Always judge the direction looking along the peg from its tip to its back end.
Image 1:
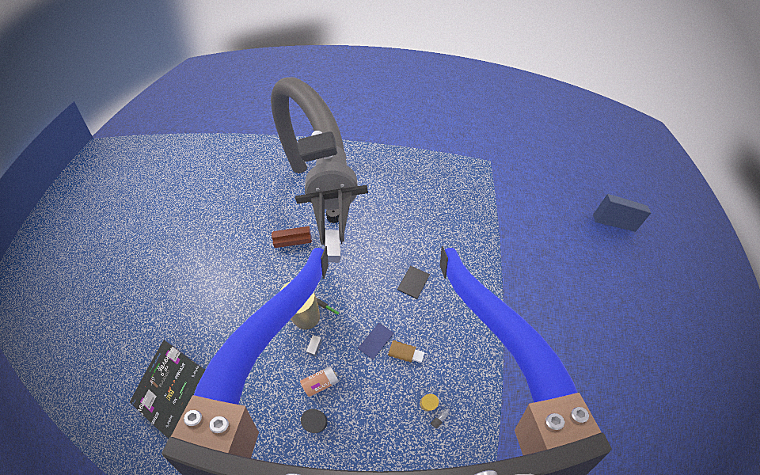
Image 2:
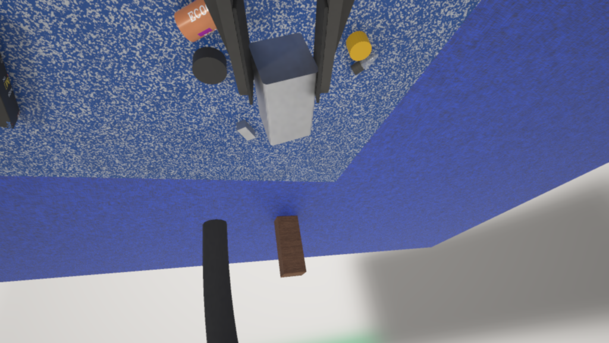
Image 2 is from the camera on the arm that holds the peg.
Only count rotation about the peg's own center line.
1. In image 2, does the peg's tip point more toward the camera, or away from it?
Away
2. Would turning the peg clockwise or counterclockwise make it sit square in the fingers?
Counterclockwise
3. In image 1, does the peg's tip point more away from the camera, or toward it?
Toward
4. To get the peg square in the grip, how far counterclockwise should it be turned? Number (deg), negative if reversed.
16.1
